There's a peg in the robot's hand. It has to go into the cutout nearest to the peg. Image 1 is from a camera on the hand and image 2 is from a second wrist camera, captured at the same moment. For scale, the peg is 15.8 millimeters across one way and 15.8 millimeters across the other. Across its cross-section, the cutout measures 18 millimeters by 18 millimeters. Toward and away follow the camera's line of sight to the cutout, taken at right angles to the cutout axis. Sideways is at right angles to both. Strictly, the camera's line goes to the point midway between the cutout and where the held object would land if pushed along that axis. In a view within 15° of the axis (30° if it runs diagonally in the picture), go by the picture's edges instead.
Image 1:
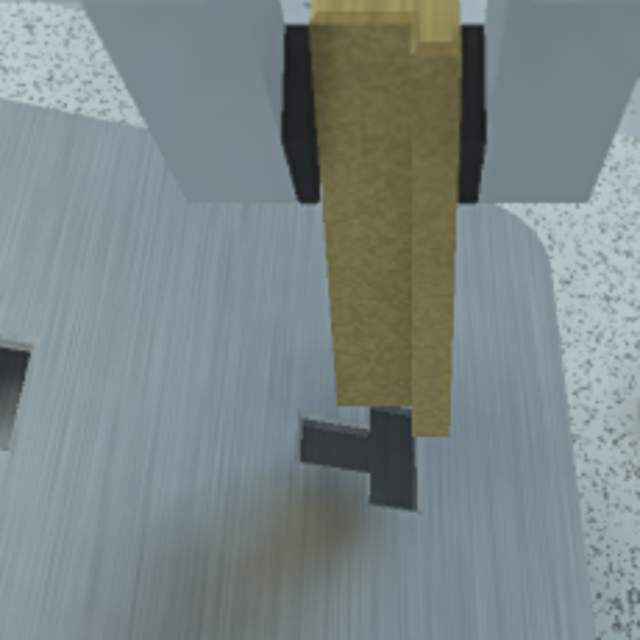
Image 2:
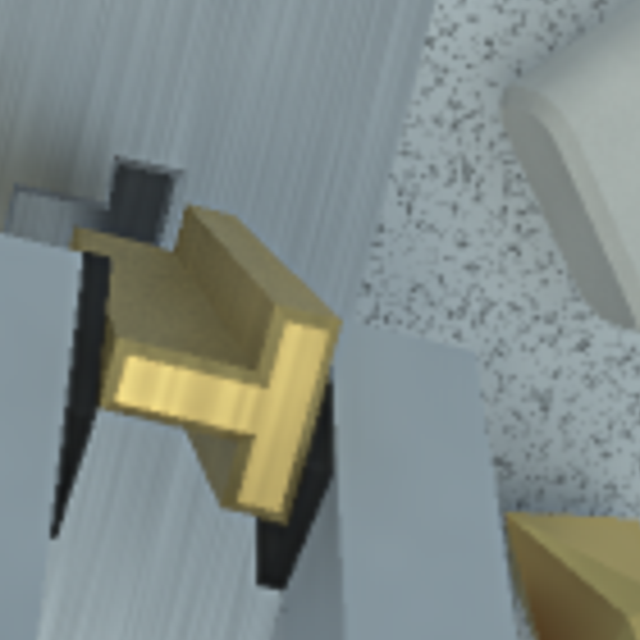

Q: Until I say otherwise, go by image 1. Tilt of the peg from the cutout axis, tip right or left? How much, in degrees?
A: Right, 16°
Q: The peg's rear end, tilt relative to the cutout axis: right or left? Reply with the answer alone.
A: Left
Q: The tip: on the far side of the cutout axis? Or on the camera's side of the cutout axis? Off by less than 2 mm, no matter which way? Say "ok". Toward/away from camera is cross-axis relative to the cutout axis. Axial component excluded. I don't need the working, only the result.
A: ok
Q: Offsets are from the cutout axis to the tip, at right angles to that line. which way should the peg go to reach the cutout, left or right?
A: left
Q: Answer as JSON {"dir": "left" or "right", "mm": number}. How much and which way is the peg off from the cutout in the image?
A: {"dir": "right", "mm": 1}
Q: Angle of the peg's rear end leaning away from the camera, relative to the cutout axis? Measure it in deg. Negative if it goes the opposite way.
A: -6
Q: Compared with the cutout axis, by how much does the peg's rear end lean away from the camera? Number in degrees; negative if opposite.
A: -6
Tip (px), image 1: [393, 393]
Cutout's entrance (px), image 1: [361, 445]
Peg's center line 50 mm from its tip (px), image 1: [387, 136]
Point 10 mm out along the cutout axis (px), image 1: [379, 408]
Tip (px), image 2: [140, 268]
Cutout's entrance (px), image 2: [87, 241]
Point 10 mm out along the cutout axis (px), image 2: [120, 259]
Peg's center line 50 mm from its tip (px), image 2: [187, 353]
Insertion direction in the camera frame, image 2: [-0.39, -0.24, 0.89]
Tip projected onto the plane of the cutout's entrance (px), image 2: [95, 243]
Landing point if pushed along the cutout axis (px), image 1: [366, 446]
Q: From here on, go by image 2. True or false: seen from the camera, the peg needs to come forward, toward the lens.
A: True
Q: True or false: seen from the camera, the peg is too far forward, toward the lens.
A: False
